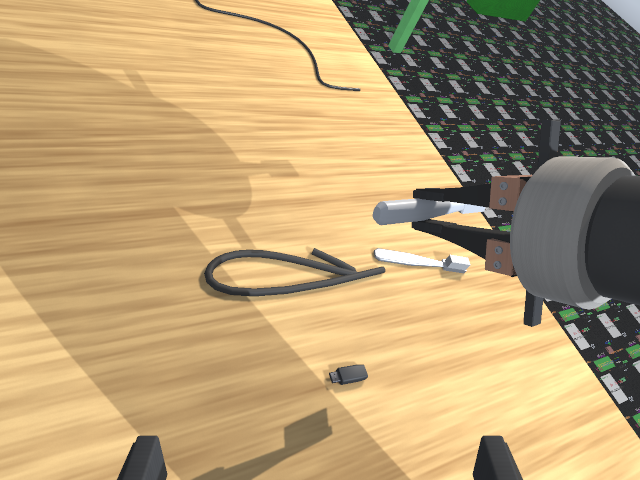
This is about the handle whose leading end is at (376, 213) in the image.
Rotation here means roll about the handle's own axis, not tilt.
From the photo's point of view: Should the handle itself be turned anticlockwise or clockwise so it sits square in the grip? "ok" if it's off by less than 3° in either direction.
Anticlockwise
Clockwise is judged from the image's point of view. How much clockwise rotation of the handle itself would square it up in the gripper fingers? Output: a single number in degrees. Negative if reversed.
-14
